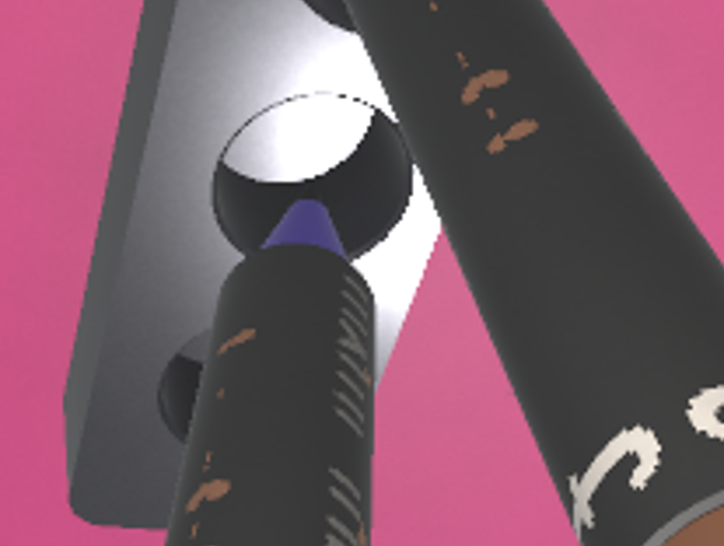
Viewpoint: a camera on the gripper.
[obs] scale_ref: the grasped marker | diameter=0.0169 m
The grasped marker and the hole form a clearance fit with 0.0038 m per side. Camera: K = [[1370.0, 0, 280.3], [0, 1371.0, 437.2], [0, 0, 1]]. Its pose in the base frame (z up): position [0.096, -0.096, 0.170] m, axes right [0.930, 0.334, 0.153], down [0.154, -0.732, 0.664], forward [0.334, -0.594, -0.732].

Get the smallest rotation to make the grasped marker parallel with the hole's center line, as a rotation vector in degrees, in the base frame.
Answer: [3, 14, 0]
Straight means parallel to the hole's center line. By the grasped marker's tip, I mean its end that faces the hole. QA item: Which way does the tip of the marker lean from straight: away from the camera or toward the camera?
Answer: The tip leans 11° away from the camera.
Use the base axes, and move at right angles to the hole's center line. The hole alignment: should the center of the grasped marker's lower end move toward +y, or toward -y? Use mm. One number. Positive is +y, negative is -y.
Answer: -1.1
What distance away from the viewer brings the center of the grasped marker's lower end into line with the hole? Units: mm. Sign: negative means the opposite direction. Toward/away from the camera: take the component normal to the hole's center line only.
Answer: 1.7
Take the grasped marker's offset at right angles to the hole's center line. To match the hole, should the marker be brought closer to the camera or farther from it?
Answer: Farther
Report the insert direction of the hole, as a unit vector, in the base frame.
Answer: [0.00, 0.00, -1.00]
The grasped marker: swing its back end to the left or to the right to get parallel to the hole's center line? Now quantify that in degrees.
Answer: 10° right
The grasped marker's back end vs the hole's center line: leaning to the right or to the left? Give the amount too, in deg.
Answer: 10° left
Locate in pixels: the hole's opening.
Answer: (314, 187)
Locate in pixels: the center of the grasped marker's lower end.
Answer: (311, 191)
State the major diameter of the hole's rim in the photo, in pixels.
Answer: 194
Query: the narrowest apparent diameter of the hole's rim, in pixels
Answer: 164
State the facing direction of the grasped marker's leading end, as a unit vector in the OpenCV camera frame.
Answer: [0.07, -0.57, 0.82]
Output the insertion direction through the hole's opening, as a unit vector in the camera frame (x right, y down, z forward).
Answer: [-0.15, -0.66, 0.73]
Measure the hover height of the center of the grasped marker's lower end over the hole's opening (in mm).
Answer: 3.1
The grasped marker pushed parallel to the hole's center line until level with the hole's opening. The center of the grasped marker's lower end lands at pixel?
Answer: (307, 177)
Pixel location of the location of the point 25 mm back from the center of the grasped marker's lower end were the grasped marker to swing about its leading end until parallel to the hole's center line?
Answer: (349, 311)
